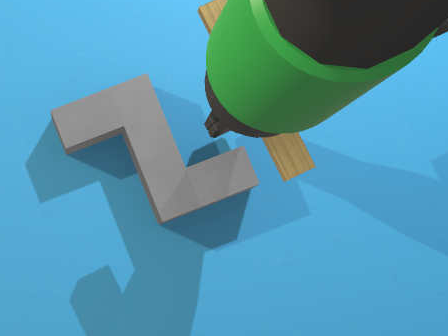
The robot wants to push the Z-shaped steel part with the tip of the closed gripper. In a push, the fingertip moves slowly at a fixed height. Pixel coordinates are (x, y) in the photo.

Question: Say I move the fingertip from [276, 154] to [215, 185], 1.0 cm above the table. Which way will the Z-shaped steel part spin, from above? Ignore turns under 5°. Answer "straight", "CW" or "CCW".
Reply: CW
